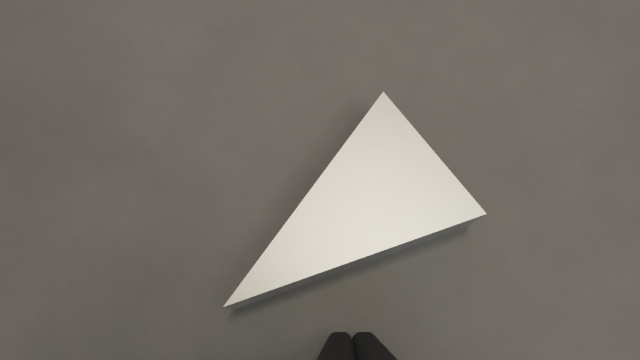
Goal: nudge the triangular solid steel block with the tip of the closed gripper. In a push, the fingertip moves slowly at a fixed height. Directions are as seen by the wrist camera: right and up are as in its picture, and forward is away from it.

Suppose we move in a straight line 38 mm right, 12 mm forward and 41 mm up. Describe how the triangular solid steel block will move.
It slides, and turns counterclockwise by about 15° (seen from above).

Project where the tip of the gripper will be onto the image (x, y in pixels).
(476, 200)

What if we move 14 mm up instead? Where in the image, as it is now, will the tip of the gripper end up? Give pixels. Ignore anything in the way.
(352, 300)

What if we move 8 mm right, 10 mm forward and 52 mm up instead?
(375, 162)

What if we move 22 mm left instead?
(270, 350)
